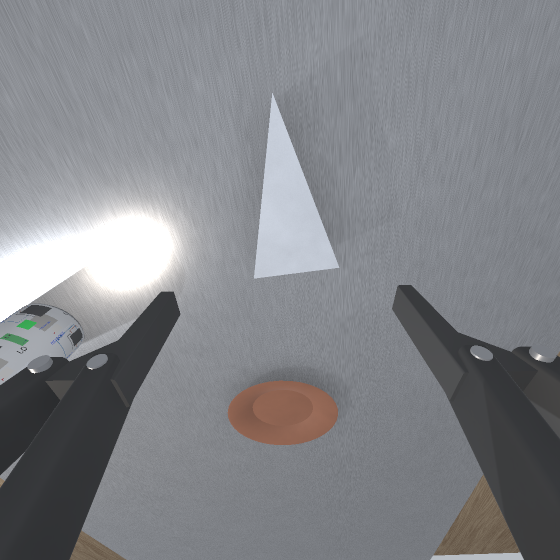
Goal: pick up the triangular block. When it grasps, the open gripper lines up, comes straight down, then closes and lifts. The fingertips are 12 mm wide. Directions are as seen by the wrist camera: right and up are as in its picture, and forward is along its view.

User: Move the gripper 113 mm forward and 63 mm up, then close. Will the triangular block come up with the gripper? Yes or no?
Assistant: Yes
